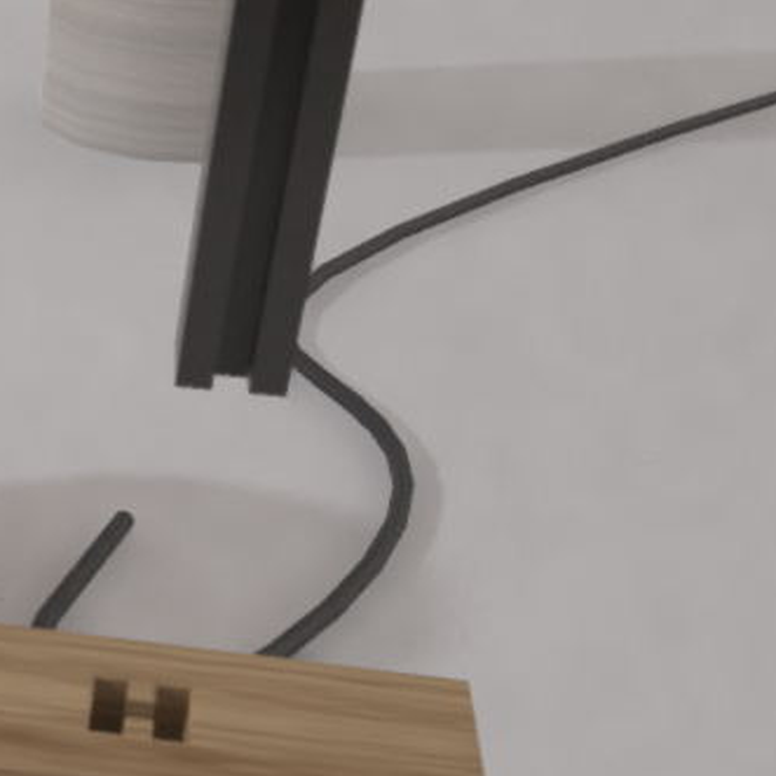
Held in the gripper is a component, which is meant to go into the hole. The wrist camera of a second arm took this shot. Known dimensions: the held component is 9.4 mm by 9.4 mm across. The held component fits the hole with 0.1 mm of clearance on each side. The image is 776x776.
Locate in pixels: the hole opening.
(140, 707)

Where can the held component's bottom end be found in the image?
(228, 369)

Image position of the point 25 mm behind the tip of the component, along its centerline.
(281, 70)

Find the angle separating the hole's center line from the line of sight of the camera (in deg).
56°

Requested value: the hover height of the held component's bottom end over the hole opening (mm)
35.7 mm

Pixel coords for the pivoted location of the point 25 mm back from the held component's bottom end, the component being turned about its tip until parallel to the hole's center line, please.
(278, 71)

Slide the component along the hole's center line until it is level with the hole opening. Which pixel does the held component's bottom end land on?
(173, 707)

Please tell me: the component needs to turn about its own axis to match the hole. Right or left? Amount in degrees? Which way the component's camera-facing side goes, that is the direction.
Left, 2°

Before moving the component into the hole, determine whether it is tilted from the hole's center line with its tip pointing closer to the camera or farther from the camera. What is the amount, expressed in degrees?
0°

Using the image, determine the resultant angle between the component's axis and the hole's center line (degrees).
1°
